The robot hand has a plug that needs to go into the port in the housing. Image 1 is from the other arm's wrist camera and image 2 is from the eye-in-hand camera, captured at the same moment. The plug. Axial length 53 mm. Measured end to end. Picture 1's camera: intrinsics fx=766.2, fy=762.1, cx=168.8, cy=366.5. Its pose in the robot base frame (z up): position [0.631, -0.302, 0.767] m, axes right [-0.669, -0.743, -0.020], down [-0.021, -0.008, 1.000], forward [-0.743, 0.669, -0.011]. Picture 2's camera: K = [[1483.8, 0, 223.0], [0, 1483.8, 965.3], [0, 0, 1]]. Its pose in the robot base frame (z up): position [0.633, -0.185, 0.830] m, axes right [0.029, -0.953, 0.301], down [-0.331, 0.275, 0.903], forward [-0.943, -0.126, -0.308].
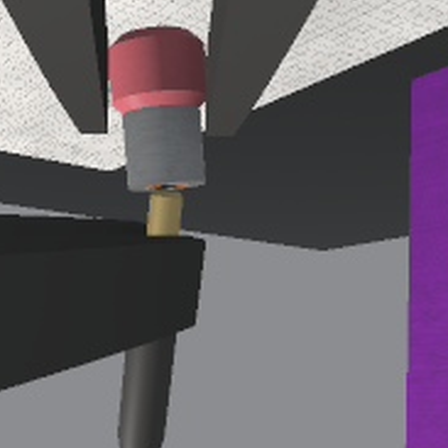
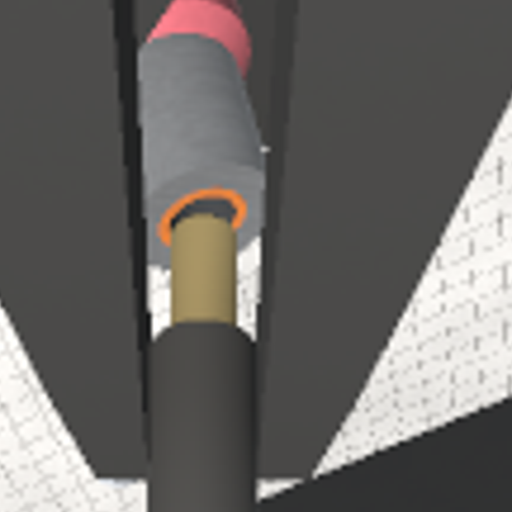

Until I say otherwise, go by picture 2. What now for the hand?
Tilt the plug's rear end 15 deg right and 3 deg to the far side, pivoting on its tip. Then push it straight in.
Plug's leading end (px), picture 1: (167, 190)
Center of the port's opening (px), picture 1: (166, 186)
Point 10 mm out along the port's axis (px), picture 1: (171, 246)
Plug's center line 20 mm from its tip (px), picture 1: (155, 304)
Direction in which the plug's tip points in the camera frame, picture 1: [0.11, -0.94, -0.33]
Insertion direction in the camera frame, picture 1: [-0.08, -0.99, -0.14]
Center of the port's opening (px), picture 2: (202, 220)
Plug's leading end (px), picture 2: (204, 227)
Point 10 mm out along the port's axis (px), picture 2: (234, 327)
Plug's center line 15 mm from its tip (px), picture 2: (203, 395)
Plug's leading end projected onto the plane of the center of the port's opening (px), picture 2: (201, 220)
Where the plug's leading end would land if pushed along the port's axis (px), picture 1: (167, 186)
